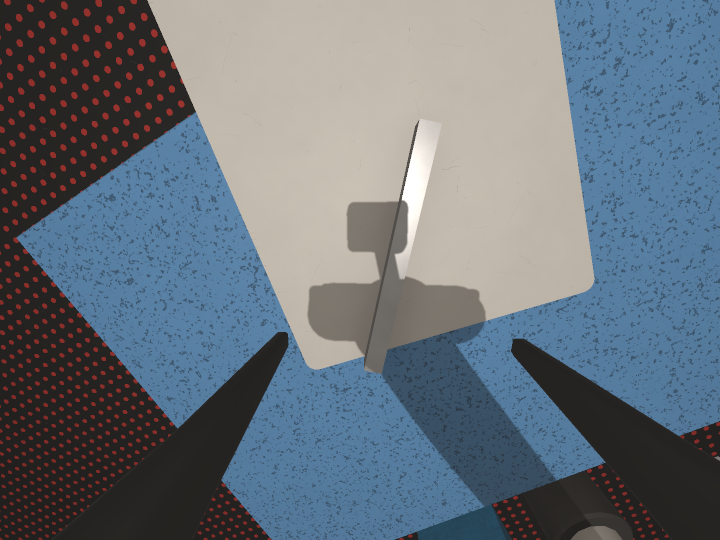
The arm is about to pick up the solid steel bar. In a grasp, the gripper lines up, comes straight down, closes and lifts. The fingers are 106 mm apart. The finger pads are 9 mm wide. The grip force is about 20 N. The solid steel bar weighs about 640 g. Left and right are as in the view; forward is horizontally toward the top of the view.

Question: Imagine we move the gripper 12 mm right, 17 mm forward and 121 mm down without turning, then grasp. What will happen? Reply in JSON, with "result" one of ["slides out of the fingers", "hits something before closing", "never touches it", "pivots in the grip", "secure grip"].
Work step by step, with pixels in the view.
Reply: Open fingertips: (338, 257) and (455, 259)
Their height above the table: 13 mm
Way in: clear.
The fingers overlap it by 7 mm from their tips.
Width at the pads: 18 mm
Once gripped, the pads press on it about 10° from head-on.
Weight: about 640 g
Center of mass: (397, 259), 1 mm horizontally from the middle of where it's gripped
The pads can hold that.
Answer: {"result": "secure grip"}
